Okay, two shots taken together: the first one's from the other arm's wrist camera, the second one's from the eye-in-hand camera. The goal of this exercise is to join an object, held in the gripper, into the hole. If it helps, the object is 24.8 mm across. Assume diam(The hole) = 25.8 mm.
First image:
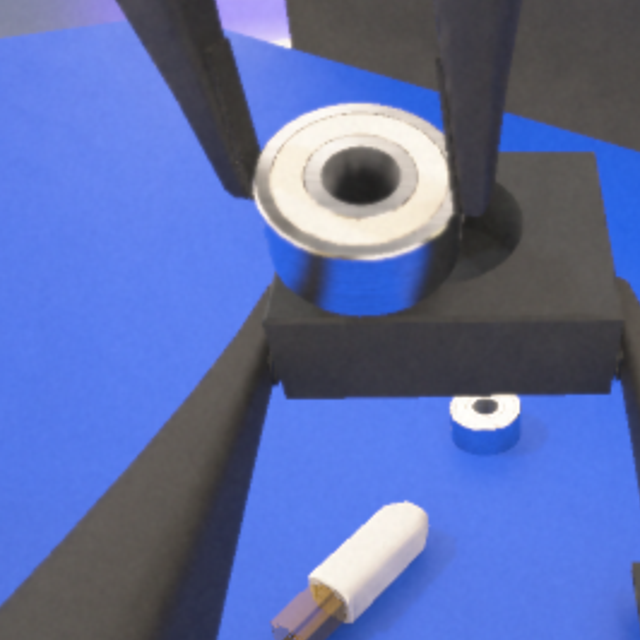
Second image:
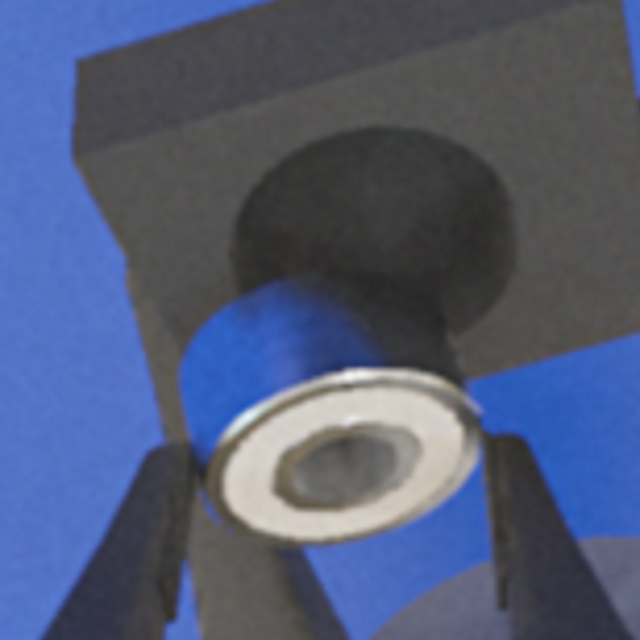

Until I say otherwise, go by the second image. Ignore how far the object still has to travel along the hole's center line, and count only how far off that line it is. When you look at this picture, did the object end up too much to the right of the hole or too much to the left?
left
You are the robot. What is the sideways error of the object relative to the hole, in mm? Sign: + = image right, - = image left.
-7 mm
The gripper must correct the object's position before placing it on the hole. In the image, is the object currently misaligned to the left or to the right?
To the left
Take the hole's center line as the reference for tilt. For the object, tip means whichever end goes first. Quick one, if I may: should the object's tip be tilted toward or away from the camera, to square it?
Away
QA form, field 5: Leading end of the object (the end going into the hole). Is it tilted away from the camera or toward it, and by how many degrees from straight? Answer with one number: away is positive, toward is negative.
-9°
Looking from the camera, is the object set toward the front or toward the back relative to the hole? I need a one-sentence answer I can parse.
It is set toward the back.
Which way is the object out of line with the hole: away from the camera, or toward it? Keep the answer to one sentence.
It is out of line away from the camera.
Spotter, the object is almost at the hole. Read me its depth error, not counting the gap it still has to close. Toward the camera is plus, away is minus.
-9 mm
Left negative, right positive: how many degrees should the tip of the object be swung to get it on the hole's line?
6°
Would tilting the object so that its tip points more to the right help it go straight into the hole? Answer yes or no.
yes
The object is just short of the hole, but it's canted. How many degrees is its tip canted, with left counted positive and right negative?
+6°
